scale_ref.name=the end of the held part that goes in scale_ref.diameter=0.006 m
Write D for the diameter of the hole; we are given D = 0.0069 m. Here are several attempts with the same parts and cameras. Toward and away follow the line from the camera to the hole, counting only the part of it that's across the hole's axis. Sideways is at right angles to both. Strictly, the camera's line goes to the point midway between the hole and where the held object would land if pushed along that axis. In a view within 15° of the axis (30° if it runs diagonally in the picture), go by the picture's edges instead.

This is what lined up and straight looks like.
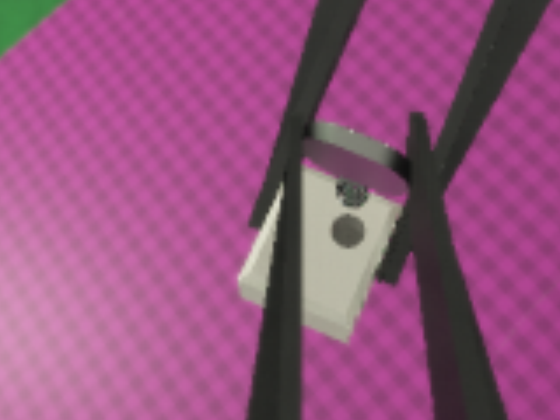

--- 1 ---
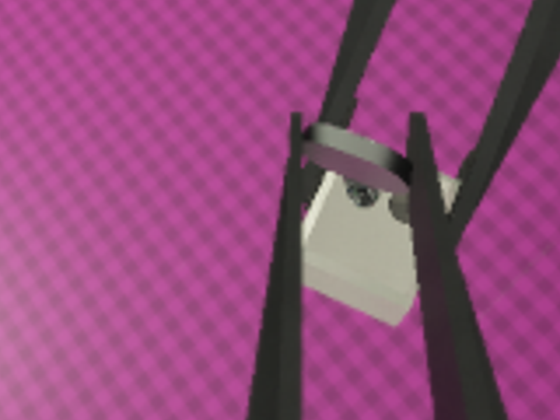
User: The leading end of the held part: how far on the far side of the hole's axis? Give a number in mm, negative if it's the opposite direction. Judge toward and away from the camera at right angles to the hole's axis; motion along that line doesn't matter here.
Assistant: -4.4
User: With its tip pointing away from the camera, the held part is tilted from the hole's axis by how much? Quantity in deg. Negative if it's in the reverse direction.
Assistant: 7

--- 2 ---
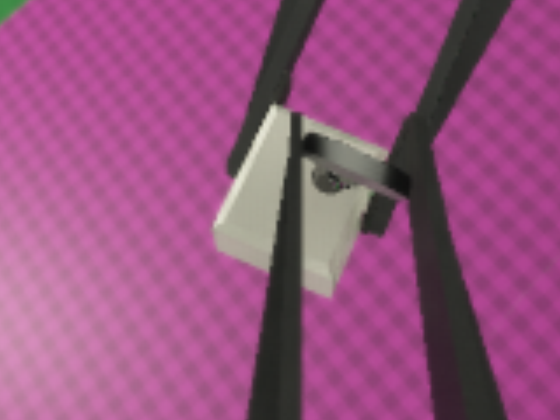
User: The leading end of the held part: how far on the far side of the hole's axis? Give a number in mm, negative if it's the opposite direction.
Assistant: -0.4
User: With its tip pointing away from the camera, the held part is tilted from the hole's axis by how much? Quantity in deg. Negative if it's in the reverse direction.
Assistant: 16

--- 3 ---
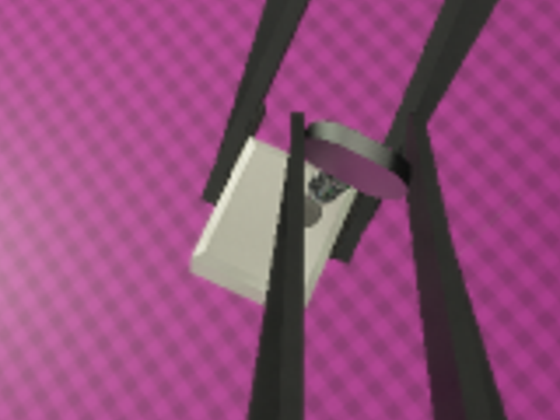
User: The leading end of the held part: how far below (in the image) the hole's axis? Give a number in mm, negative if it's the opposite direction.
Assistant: 0.4
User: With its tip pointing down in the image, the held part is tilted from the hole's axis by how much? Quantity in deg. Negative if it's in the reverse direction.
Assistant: 0

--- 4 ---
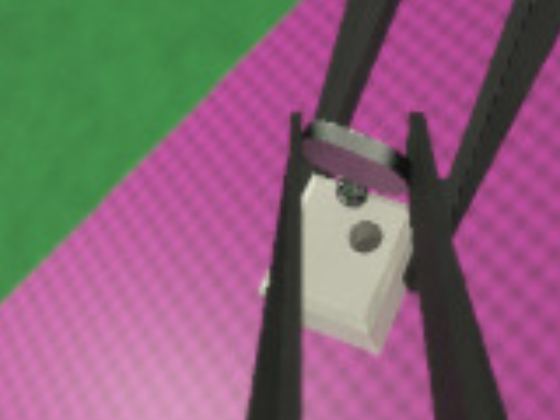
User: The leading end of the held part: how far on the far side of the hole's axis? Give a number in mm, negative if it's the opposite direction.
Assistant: -1.3
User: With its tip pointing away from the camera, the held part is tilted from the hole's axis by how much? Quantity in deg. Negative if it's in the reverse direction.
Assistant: 9

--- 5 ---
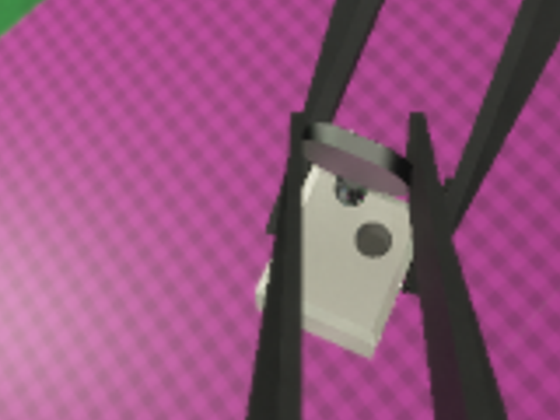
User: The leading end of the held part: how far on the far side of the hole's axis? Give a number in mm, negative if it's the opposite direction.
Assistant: 5.6
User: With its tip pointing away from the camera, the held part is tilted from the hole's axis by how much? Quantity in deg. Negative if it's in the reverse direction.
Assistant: 1

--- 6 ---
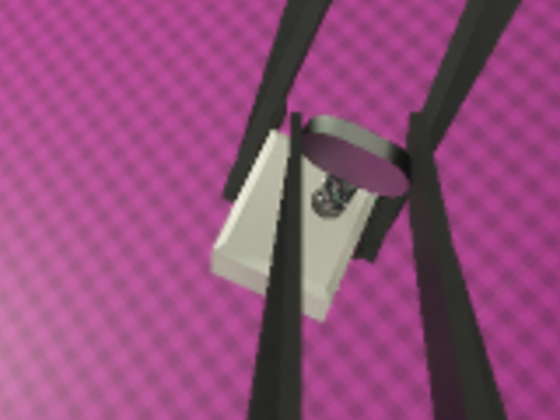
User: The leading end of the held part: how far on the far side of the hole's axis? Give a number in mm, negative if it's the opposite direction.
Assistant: -3.3
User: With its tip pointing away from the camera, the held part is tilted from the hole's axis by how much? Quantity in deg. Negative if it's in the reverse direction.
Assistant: -3

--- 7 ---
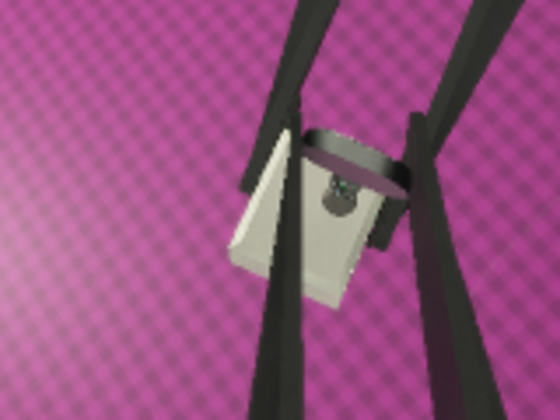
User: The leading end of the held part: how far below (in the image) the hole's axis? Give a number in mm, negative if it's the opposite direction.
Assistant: 1.8
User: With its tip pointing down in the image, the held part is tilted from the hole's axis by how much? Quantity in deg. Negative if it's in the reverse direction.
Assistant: -5
